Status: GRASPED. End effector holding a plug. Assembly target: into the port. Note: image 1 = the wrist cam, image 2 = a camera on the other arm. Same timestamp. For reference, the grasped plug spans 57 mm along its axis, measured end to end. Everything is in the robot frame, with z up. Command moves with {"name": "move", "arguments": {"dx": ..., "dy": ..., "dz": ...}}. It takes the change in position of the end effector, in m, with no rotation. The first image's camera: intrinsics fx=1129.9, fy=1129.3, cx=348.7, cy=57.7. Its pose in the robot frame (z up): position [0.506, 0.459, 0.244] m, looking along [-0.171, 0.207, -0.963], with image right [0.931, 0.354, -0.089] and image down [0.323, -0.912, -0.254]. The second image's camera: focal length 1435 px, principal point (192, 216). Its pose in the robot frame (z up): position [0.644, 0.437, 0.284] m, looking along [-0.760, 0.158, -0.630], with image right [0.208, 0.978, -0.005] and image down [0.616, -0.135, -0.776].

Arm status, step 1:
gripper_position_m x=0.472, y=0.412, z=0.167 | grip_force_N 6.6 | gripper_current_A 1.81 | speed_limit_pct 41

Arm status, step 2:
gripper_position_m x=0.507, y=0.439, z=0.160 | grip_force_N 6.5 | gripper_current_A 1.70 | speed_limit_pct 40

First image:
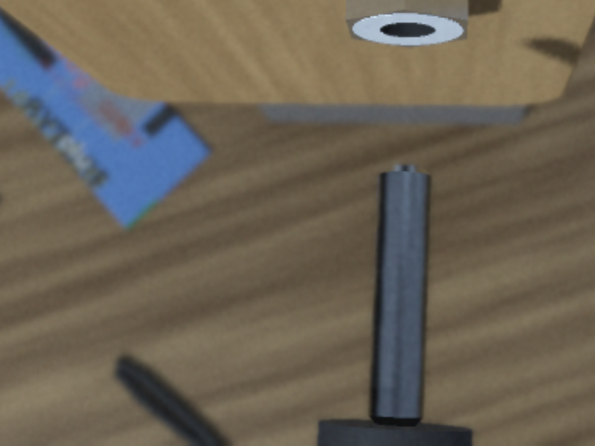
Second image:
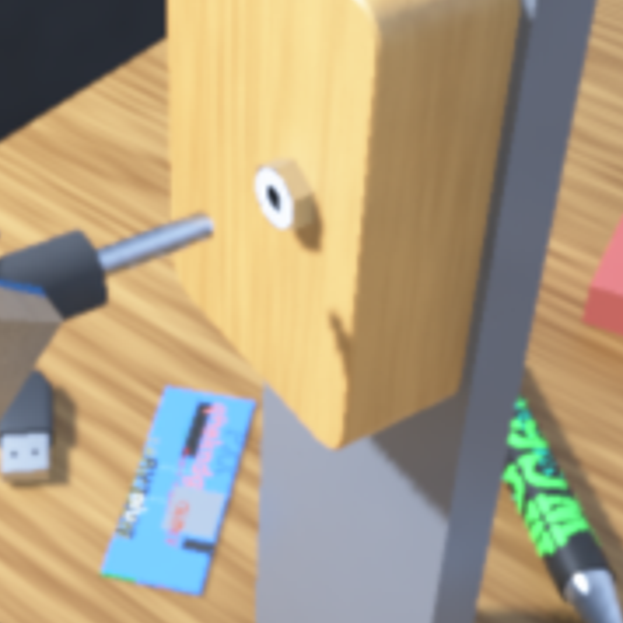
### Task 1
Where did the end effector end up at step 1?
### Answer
x=0.472, y=0.412, z=0.167
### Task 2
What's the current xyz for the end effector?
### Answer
x=0.507, y=0.439, z=0.160
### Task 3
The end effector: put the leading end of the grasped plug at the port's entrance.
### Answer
{"name": "move", "arguments": {"dx": -0.003, "dy": 0.010, "dz": 0.000}}
